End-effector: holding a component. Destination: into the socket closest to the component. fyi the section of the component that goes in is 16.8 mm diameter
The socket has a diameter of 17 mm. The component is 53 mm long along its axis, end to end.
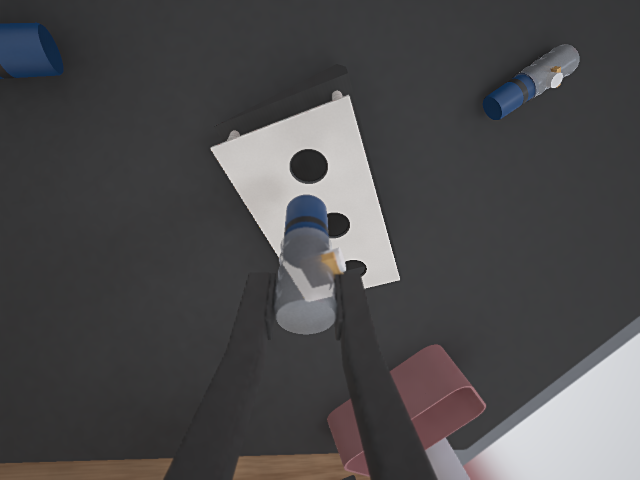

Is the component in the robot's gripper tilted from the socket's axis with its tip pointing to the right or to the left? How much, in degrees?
left, 0.2°
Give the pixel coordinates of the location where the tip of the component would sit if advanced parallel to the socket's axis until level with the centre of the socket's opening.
(306, 173)
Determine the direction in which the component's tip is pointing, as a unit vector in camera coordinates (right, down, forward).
[-0.02, -0.68, 0.74]
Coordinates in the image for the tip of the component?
(306, 210)
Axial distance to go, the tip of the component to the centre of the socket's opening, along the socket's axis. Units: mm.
30.5 mm
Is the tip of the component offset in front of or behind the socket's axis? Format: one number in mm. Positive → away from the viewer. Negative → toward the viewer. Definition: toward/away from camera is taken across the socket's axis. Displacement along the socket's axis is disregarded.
3.5
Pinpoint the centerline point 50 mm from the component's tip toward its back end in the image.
(305, 310)
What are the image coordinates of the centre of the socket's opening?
(308, 167)
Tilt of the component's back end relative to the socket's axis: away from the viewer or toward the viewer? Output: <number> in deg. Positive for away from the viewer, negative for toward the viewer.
0.1
